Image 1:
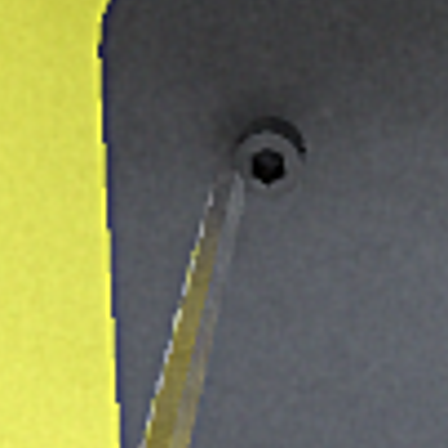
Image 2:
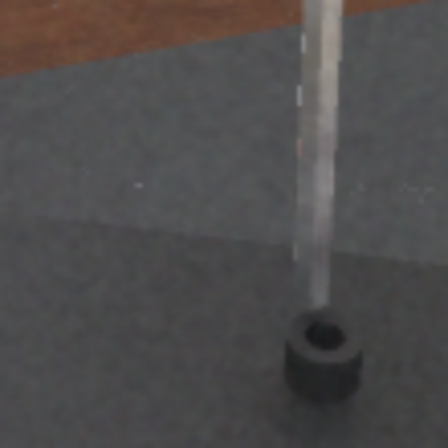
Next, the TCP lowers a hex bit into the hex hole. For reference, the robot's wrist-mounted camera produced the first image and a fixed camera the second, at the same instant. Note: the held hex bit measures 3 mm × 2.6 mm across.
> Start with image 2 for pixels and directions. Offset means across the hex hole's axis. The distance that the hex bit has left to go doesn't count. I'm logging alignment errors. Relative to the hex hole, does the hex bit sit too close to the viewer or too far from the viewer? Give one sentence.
It sits too far from the viewer.

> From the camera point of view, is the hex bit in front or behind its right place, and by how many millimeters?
Behind, 3.2 mm

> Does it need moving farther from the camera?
No.

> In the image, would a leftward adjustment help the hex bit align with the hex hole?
No

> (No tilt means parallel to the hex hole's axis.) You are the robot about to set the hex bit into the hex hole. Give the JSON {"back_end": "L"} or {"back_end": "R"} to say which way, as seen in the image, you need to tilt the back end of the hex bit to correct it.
{"back_end": "R"}

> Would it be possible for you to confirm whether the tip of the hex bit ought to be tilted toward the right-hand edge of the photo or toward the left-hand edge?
It ought to be tilted toward the left-hand edge.

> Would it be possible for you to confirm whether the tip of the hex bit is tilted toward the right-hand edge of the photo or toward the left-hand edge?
It is tilted toward the right-hand edge.
